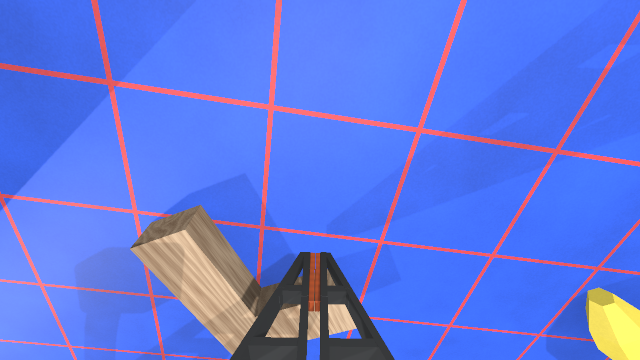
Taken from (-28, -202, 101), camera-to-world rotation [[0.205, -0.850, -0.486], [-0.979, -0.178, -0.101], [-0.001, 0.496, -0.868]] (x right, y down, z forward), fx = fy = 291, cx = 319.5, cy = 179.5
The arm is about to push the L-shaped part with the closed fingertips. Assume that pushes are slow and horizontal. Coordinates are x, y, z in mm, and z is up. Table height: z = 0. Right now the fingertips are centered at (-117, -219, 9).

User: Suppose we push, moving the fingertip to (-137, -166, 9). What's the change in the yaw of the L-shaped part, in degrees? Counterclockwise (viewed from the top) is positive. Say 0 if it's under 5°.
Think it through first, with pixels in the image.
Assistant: The push goes from (315, 256) to (190, 270).
In the image, it goes mostly left.
The center of mass is at (250, 295).
The push's line passes above the center of mass.
Pushing left, above the center of mass, turns it counterclockwise.
Answer: 29
